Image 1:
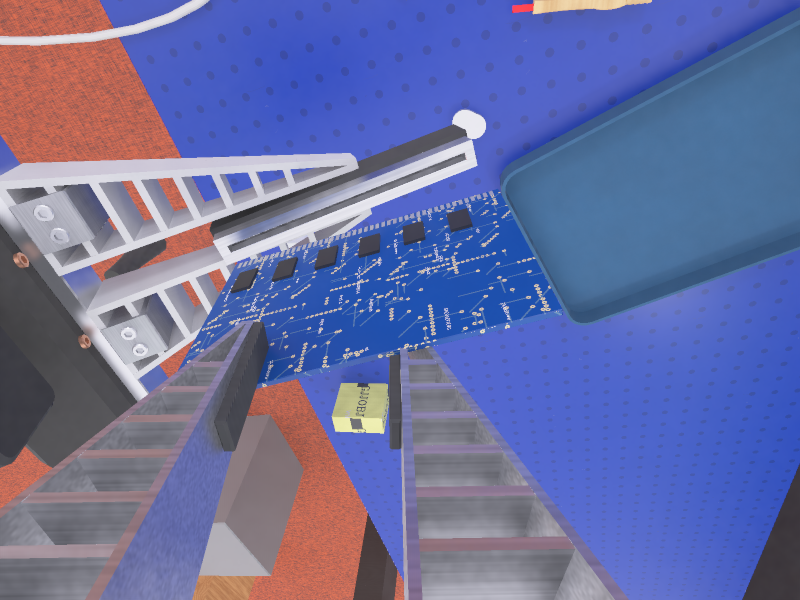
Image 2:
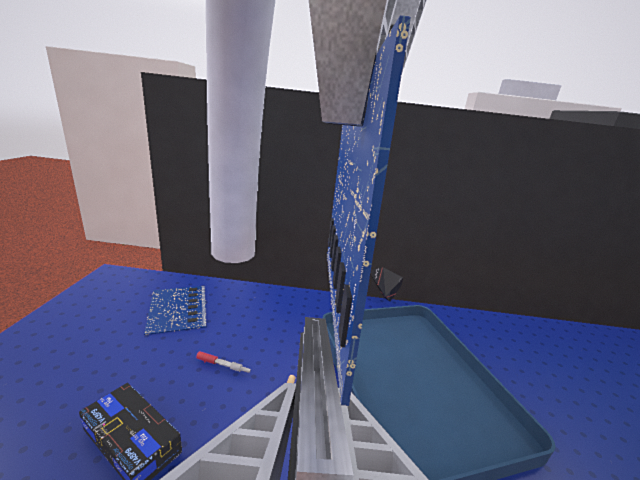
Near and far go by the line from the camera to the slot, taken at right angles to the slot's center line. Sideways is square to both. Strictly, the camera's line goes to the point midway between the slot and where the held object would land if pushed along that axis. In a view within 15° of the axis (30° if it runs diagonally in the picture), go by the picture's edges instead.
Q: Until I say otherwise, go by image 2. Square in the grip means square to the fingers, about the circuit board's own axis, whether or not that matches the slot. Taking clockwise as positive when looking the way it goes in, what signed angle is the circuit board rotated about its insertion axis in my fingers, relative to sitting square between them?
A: -17.0°

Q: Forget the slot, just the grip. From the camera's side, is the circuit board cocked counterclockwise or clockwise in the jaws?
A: counterclockwise

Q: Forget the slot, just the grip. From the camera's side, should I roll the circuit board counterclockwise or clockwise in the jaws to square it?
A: clockwise

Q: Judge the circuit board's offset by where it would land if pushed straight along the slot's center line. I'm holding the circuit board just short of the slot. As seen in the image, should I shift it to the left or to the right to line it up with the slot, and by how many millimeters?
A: To the left, 3.4 mm

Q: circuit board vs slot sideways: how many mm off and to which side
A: 3.4 mm, right

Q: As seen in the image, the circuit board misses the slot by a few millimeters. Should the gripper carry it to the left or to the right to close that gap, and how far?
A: To the left, 3.4 mm

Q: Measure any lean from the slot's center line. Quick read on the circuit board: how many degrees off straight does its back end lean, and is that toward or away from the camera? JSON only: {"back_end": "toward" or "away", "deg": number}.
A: {"back_end": "toward", "deg": 13.8}
